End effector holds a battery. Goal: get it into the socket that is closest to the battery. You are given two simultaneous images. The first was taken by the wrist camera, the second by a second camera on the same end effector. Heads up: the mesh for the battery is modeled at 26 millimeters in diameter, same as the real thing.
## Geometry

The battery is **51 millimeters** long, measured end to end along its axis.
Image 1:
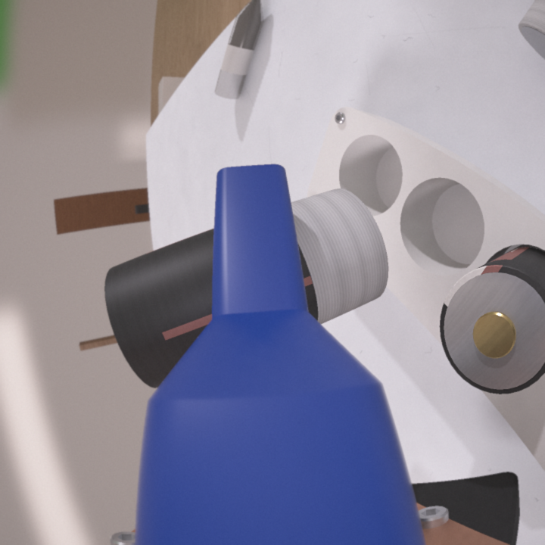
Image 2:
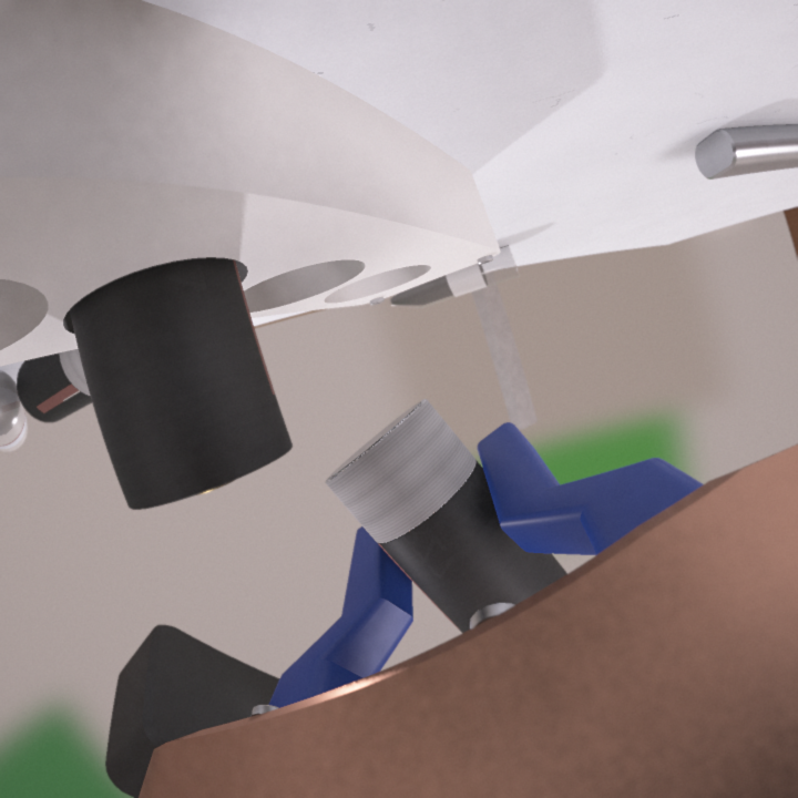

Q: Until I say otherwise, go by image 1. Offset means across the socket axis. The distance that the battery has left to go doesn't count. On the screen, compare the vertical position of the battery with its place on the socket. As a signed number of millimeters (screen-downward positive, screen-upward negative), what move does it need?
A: -1.5 mm
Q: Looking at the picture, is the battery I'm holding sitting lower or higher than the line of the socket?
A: lower
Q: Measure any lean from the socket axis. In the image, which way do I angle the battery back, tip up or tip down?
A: Tip down
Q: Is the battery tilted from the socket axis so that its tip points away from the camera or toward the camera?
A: toward
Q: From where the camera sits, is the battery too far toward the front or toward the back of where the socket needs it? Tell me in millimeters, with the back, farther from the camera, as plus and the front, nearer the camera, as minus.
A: +5.4 mm
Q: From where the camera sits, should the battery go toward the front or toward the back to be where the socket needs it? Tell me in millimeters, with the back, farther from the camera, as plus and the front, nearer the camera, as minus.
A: -5.4 mm
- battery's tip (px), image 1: (353, 244)
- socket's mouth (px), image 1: (439, 226)
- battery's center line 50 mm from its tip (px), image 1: (134, 327)
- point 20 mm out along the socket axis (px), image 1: (404, 231)
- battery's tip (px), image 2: (374, 439)
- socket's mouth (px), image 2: (296, 288)
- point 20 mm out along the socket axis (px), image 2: (326, 384)
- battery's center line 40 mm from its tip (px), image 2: (495, 580)
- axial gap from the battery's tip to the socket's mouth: 33.3 mm
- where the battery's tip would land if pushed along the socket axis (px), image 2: (322, 279)
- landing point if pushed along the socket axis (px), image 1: (425, 233)
